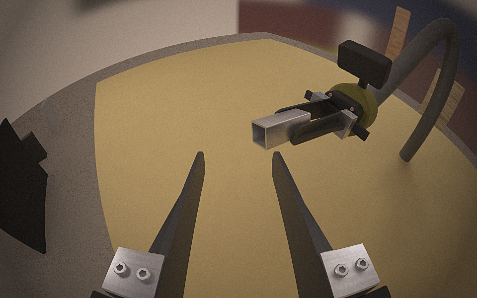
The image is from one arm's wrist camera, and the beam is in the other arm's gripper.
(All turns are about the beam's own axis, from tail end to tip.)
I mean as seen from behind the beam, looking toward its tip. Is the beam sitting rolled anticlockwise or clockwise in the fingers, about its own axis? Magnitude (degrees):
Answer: 19° clockwise
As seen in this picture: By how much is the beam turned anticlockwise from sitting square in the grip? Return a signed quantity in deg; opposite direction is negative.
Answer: 19
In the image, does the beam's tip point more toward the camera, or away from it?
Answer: Toward
